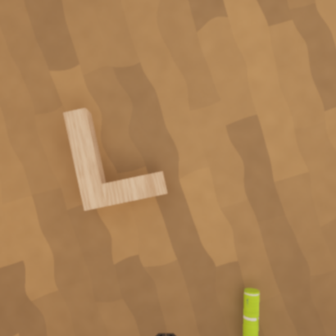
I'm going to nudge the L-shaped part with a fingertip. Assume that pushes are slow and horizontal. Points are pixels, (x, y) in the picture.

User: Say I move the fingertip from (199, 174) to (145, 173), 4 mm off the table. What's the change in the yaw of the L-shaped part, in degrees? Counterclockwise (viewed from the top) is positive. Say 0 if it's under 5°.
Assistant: 0
